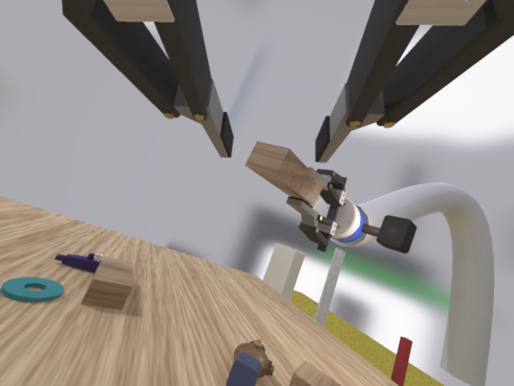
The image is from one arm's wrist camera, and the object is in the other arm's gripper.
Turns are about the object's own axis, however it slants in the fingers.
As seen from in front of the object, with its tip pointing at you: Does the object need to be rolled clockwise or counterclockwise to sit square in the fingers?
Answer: counterclockwise

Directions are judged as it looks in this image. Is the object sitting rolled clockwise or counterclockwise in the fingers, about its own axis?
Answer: clockwise

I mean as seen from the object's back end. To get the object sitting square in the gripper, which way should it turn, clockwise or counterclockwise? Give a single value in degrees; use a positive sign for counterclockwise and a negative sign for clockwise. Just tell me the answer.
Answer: -9

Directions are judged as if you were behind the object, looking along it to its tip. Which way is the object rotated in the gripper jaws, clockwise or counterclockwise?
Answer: counterclockwise
